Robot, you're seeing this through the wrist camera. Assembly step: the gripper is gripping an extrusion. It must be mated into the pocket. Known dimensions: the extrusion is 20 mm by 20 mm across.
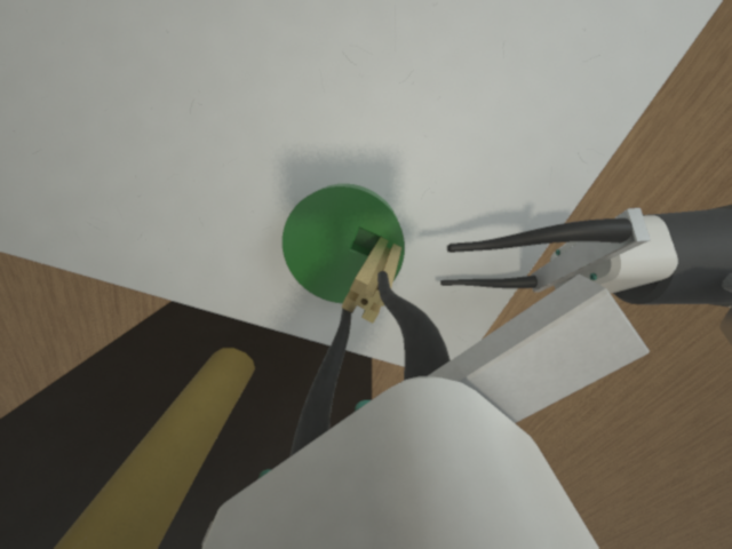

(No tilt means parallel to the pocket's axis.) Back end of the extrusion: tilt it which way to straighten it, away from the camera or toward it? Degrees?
Away from the camera, 3°
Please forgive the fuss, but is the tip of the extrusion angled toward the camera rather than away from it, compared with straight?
No
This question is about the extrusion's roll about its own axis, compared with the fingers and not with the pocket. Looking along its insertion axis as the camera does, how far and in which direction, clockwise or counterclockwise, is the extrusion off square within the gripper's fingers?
It's 19° counterclockwise off square in the fingers.
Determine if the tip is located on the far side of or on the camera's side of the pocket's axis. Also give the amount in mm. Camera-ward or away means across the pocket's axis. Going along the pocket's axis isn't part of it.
5.9 mm to the far side
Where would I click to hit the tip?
[385, 252]
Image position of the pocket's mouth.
[365, 243]
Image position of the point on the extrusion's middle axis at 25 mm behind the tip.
[381, 261]
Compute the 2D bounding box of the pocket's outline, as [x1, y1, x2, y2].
[350, 228, 381, 258]
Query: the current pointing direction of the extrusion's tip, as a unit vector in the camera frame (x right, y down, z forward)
[0.20, -0.38, 0.90]
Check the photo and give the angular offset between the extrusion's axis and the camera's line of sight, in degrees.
19
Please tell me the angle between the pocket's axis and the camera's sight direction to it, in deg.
18
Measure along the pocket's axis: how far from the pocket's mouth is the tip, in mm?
Can't tell exactly from this far: probably 0 to 17 mm. A closer look would settle it.
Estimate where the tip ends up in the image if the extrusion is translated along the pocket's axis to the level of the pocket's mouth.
[385, 249]
